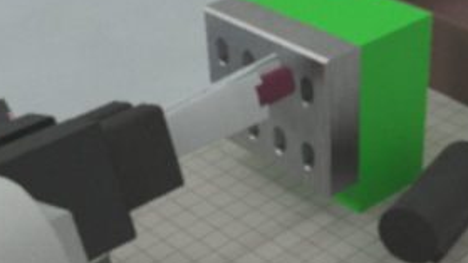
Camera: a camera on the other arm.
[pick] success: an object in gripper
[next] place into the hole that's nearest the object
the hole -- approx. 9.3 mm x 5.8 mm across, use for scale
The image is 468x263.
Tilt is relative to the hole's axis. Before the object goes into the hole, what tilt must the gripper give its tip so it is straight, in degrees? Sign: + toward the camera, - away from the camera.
+2.1°

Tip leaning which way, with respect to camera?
Away from the camera.

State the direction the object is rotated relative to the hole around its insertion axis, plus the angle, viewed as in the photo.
counterclockwise, 17.2°

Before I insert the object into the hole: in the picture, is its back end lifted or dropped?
Dropped

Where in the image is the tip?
[288, 79]

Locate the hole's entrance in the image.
[306, 91]

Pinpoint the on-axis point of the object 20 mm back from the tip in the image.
[238, 103]

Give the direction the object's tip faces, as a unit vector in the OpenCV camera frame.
[0.73, -0.43, 0.53]

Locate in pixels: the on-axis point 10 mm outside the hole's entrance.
[281, 102]

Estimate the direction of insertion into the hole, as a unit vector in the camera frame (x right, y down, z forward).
[0.76, -0.41, 0.50]

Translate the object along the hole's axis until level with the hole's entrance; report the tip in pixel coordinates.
[299, 74]
